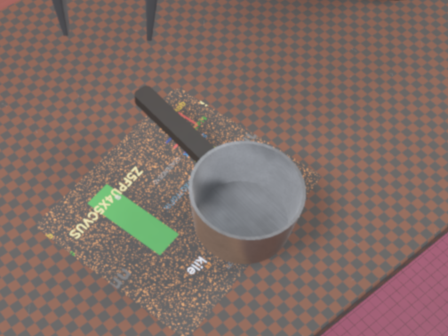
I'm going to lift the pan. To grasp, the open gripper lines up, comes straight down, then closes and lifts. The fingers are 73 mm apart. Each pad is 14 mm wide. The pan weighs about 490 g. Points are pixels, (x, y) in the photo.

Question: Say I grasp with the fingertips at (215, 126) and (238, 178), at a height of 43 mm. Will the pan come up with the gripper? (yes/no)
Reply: yes
